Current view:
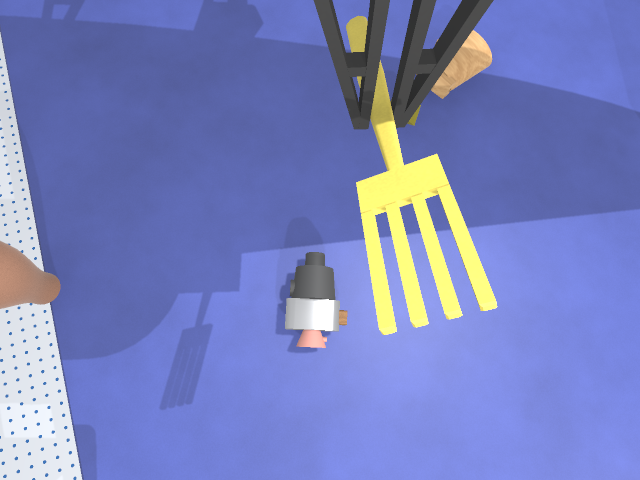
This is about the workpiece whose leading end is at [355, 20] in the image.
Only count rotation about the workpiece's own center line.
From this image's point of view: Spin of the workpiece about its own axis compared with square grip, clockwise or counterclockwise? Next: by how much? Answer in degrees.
Counterclockwise, 22°
